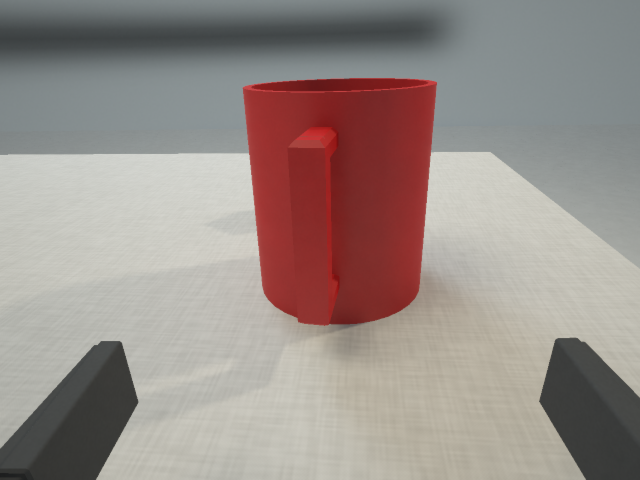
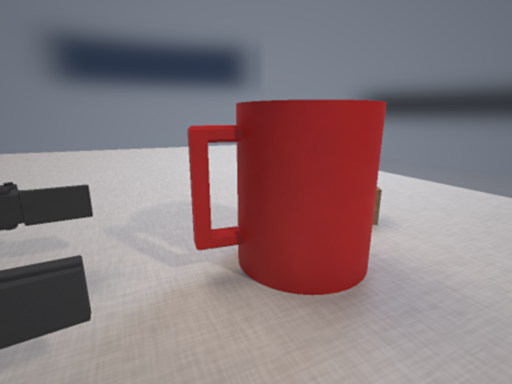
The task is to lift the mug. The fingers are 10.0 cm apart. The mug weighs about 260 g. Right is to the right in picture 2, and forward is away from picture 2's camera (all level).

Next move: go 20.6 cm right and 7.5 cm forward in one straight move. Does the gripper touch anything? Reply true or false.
true
